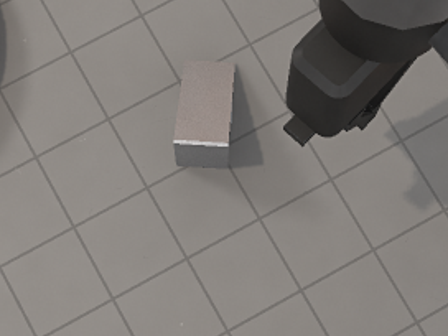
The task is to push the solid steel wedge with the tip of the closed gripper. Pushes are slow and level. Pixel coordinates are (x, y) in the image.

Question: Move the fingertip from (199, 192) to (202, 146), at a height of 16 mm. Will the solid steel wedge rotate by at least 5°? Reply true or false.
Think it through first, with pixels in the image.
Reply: In the image, it goes mostly up.
The center of mass is at (204, 121).
The push's line passes through the center of mass.
Pushing up, through the center of mass, slides it with almost no turn.
Answer: false
